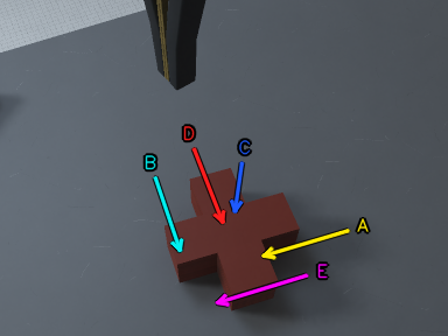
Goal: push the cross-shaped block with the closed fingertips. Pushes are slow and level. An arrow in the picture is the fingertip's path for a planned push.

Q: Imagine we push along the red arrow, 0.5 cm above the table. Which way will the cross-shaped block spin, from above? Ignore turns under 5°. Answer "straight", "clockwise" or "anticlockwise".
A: straight
